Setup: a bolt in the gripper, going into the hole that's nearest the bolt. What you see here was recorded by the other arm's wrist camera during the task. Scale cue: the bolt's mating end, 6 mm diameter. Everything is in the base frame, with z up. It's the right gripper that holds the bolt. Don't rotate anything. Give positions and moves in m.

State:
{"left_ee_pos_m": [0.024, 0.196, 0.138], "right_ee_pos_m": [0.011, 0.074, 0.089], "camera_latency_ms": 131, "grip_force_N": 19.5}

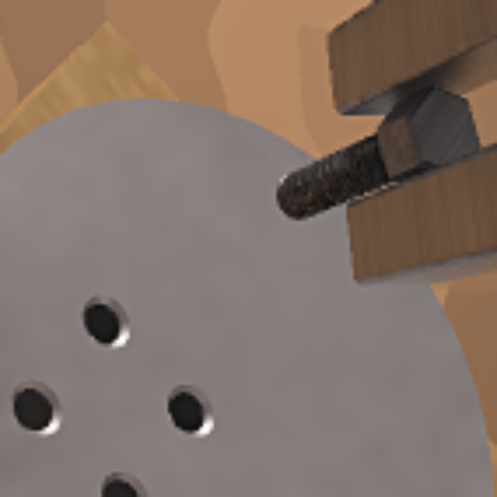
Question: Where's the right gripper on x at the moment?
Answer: 0.011 m
